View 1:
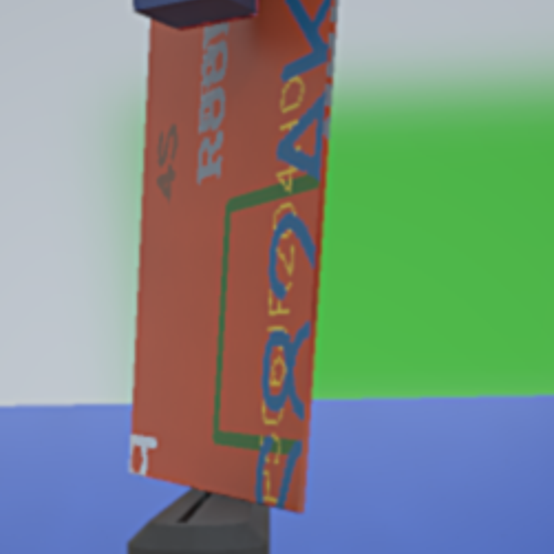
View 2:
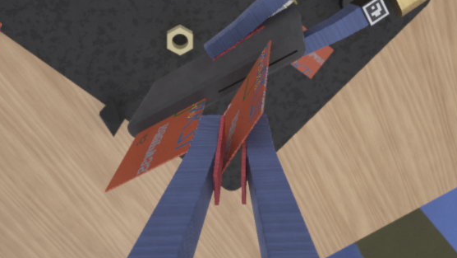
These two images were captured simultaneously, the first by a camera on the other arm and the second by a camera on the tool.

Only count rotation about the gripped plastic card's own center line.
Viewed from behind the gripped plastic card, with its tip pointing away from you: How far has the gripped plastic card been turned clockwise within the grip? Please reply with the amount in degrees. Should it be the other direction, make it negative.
30.4

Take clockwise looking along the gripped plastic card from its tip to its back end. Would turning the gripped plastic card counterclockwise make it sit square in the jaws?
No

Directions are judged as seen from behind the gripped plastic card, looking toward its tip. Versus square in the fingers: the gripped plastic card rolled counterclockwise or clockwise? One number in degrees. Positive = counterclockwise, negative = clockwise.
-30.4

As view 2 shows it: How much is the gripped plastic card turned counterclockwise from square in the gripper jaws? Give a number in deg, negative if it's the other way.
-30.4
